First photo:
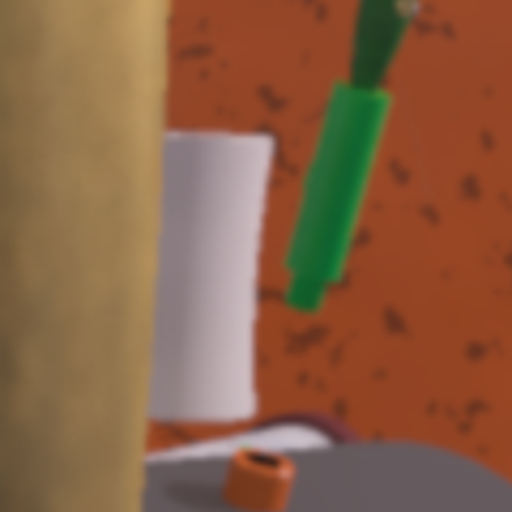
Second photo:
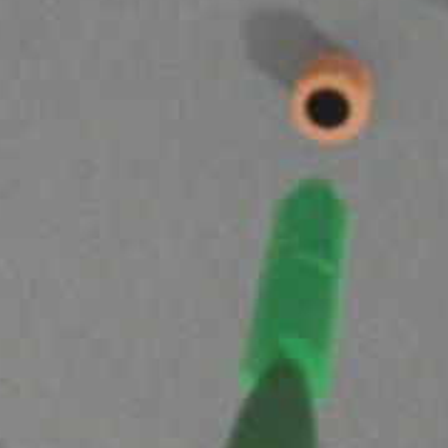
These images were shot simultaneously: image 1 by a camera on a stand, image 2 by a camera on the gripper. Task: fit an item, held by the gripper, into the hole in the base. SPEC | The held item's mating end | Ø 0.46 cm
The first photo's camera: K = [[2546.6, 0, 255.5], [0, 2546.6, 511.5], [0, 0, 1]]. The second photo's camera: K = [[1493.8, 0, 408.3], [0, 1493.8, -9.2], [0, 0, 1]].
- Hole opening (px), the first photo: [263, 459]
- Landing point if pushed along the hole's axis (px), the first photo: [263, 455]
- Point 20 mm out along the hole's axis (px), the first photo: [300, 312]
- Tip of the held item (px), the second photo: [315, 195]
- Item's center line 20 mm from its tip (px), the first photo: [344, 153]
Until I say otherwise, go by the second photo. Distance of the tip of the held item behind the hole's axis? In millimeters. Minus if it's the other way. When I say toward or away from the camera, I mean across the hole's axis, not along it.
-1.0
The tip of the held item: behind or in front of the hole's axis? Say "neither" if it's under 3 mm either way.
neither
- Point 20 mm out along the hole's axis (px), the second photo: [302, 199]
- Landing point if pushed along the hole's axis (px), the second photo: [339, 103]
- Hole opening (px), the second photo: [327, 108]
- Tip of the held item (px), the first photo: [301, 307]
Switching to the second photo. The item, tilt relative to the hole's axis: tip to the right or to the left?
Left
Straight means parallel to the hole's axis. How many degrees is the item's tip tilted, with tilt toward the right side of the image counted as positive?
-3°
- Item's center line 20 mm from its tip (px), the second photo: [295, 314]
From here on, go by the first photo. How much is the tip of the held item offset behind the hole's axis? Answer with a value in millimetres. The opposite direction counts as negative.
1.5
